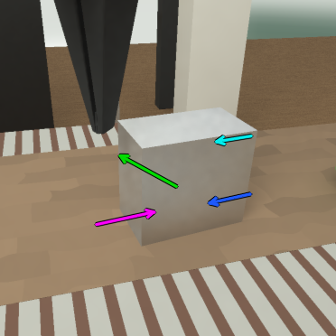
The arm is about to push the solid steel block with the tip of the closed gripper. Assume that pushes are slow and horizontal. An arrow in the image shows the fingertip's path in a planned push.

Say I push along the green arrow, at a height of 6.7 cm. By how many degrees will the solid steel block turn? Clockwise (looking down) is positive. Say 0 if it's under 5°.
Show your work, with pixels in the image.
The push goes from (176, 186) to (120, 155).
In the image, it goes mostly left.
The center of mass is at (182, 173). Projected to the push's height, it's at (184, 154).
The push's line passes below the center of mass.
Pushing left, below the center of mass, turns it clockwise.
Answer: 43
